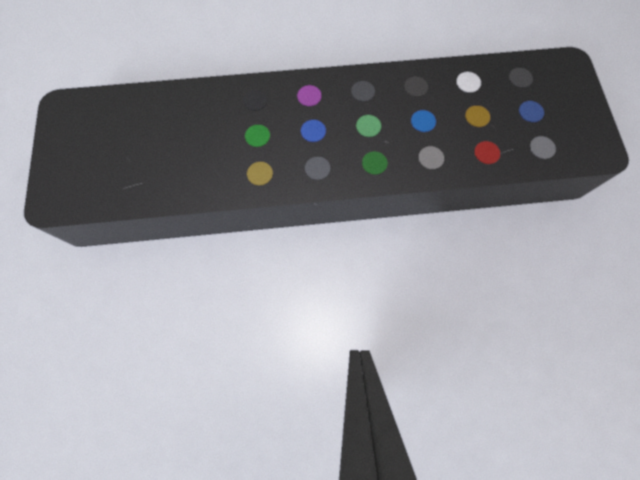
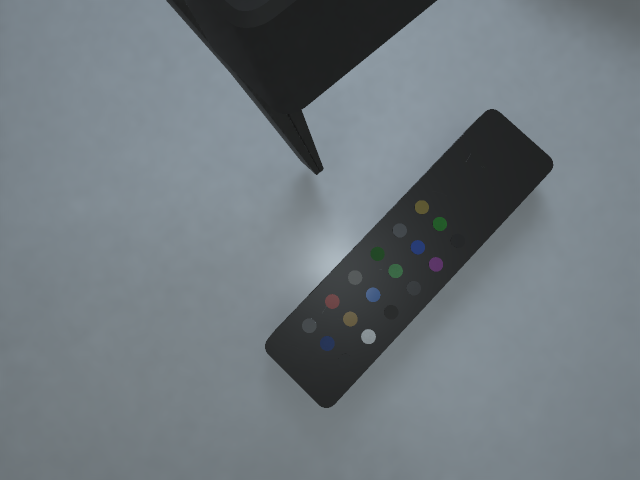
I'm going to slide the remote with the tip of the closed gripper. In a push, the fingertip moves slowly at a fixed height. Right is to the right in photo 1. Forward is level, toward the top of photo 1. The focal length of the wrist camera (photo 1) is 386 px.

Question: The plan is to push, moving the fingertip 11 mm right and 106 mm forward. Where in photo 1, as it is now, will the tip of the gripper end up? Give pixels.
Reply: [379, 43]

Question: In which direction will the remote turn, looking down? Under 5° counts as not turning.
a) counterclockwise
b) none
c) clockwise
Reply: a
